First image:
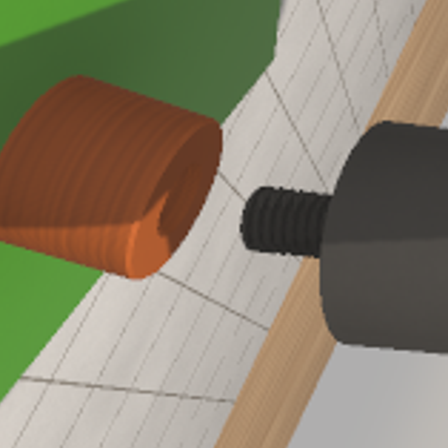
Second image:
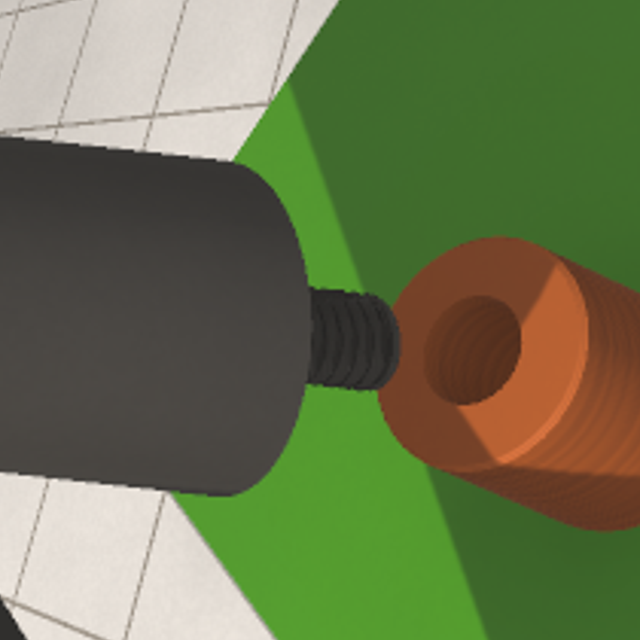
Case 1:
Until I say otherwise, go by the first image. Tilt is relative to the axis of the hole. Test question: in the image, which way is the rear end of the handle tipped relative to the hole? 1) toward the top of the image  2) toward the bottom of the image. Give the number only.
1
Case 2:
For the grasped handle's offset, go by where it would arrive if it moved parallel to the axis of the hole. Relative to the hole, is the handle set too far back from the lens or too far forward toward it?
Too far forward toward the lens, 2.8 mm.
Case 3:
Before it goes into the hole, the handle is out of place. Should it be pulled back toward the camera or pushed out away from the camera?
Pushed out
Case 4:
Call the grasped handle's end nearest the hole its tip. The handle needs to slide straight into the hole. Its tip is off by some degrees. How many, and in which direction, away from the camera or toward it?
14.1 degrees, away from the camera.
